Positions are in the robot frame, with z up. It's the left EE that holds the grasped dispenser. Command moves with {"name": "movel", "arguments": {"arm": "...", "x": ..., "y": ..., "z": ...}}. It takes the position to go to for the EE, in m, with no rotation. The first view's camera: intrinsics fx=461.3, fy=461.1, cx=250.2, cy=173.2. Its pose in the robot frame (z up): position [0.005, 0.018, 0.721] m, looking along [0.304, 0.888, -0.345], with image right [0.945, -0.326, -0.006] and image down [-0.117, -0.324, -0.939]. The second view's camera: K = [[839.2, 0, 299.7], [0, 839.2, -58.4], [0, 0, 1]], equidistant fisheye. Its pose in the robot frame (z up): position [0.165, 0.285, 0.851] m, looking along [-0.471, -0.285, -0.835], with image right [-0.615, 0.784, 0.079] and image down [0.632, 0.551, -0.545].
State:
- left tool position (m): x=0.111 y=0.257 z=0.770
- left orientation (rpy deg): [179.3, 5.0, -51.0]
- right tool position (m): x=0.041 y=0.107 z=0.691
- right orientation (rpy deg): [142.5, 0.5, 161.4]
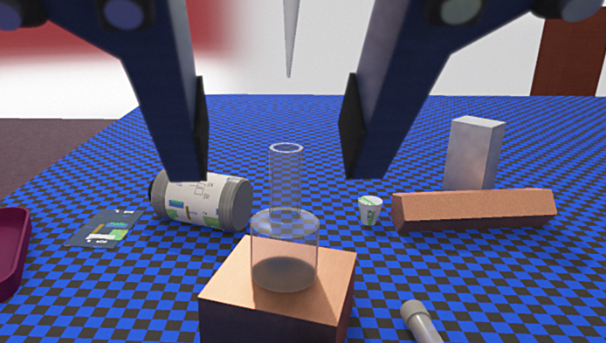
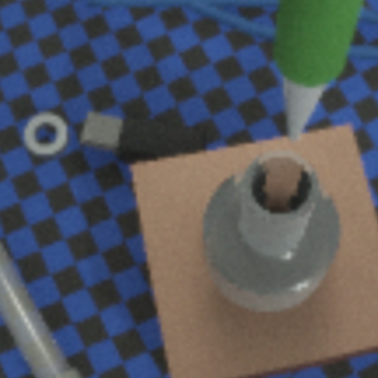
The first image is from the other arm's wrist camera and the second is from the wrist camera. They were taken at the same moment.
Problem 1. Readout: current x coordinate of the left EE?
0.111
